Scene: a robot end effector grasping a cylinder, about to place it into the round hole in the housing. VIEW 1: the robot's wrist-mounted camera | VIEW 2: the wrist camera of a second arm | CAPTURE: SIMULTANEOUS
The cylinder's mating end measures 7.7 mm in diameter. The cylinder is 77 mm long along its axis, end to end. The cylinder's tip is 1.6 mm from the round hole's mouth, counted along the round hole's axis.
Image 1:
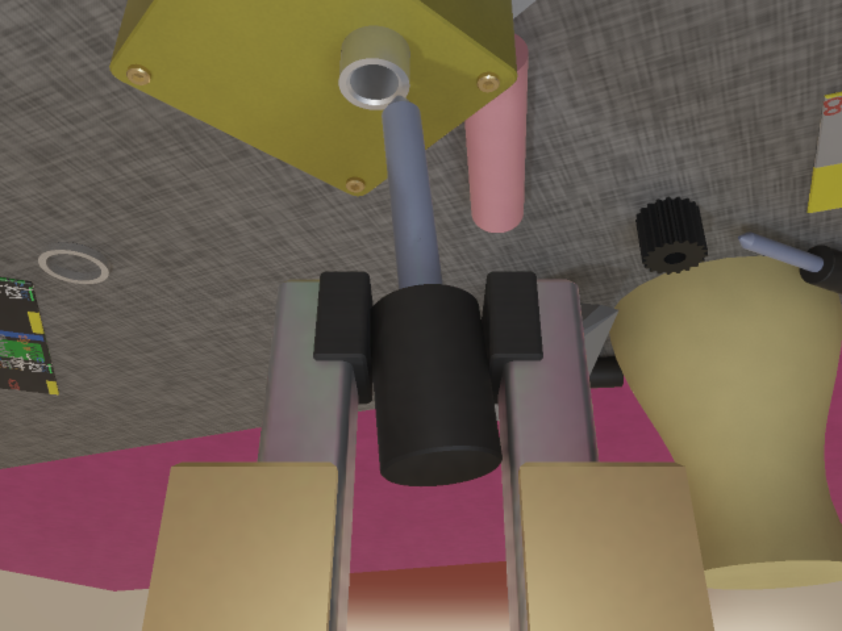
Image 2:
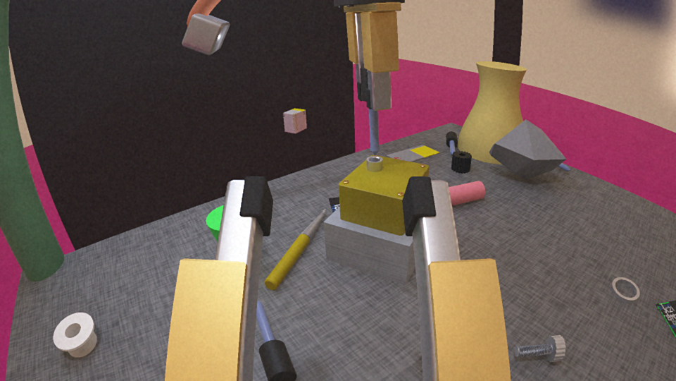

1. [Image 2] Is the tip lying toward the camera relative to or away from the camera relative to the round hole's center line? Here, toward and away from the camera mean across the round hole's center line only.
Away
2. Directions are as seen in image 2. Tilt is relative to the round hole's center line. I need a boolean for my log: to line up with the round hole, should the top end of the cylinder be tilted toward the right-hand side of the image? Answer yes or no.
yes
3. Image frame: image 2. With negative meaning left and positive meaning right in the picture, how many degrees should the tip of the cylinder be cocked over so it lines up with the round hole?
-2°
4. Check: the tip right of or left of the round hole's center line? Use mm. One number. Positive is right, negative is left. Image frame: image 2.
0.4
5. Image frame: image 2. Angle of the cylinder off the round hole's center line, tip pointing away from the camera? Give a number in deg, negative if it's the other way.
-6
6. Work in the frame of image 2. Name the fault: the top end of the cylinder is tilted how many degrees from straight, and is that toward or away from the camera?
6 degrees away from the camera
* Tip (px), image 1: [399, 98]
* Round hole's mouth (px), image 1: [374, 85]
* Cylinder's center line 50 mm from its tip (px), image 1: [424, 315]
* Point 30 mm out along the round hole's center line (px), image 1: [368, 207]
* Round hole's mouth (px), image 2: [374, 159]
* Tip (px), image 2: [375, 155]
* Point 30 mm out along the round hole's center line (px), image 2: [374, 126]
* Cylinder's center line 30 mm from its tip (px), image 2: [373, 121]
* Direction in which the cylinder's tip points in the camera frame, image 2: [0.07, 0.92, 0.39]
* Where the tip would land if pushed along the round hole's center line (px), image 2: [375, 156]
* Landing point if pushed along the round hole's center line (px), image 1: [399, 92]
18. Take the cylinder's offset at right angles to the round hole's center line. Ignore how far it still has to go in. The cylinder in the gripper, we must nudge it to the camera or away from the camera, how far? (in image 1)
To the camera, 1.6 mm.
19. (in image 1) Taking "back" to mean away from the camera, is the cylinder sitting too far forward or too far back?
too far back
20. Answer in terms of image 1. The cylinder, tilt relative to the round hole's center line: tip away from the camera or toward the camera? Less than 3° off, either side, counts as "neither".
neither
